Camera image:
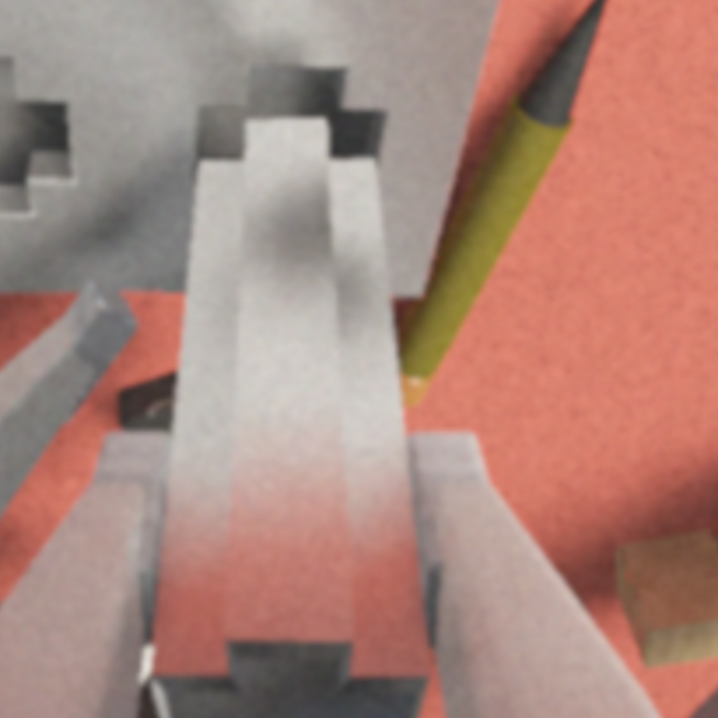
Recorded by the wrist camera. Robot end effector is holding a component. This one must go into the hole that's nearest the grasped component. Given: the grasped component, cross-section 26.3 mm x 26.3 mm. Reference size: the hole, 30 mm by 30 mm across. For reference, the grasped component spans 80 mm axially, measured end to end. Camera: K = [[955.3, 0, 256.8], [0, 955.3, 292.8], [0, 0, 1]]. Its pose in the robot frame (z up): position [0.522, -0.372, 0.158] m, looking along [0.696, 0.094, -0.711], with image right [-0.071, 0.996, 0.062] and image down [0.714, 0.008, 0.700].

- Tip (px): (287, 185)
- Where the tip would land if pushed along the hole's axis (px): (281, 146)

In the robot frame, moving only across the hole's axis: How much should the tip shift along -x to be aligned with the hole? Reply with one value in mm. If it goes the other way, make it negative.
-0.4

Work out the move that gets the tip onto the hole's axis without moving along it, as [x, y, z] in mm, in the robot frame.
[0.4, 1.2, 0.0]
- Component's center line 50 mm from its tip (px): (288, 453)

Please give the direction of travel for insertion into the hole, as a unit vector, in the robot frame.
[0.00, 0.00, -1.00]

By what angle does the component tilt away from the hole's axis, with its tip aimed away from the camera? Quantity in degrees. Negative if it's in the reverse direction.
-1

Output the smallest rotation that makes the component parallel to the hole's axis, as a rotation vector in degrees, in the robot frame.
[-5, -2, 0]
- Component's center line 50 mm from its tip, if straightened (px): (322, 447)

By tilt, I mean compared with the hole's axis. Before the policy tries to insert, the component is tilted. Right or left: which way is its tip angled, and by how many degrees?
Right, 5 degrees

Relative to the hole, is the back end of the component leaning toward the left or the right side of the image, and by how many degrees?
Toward the left side, 5 degrees

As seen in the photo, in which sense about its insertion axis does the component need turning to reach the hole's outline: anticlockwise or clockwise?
clockwise
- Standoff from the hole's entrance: 10.1 mm
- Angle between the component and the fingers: 18°
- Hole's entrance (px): (288, 148)

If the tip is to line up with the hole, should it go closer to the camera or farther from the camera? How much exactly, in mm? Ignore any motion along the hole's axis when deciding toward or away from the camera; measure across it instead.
Farther, 0.6 mm
